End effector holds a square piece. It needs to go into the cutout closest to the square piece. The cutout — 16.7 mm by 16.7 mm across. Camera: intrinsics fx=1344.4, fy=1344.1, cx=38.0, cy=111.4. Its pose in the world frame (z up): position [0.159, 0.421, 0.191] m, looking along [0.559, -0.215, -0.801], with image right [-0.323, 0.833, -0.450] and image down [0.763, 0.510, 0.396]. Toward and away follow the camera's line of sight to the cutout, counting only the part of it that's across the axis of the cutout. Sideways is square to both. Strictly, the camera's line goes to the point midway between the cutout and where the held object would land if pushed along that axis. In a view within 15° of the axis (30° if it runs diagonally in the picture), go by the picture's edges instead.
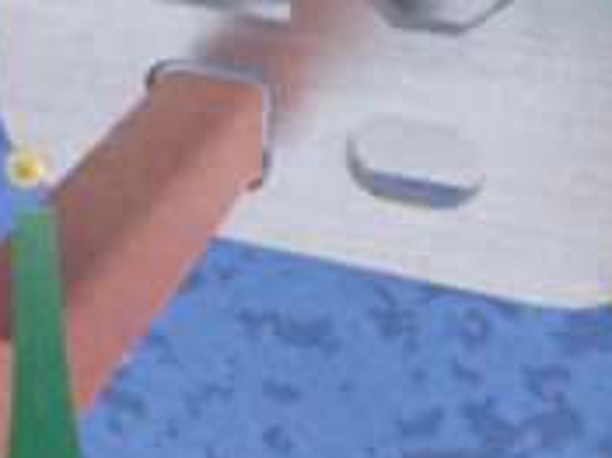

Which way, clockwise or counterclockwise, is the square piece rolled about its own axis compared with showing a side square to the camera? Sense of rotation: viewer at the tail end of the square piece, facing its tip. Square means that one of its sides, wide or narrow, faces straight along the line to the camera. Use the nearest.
counterclockwise

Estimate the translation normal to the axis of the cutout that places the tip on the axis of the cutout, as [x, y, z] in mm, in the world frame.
[0.7, -0.4, 0.0]

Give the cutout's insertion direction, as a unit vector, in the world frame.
[0.00, 0.00, -1.00]

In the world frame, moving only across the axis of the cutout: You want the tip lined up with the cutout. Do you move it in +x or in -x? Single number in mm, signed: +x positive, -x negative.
+0.7

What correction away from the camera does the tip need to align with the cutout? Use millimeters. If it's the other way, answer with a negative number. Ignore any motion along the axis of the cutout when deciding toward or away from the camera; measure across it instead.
+0.8
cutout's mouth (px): (206, 126)
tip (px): (211, 124)
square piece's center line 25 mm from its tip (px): (140, 207)
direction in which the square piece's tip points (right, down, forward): [0.45, -0.40, 0.80]

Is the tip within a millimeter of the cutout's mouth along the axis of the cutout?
yes
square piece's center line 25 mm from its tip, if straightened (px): (140, 207)
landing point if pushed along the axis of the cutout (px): (211, 124)
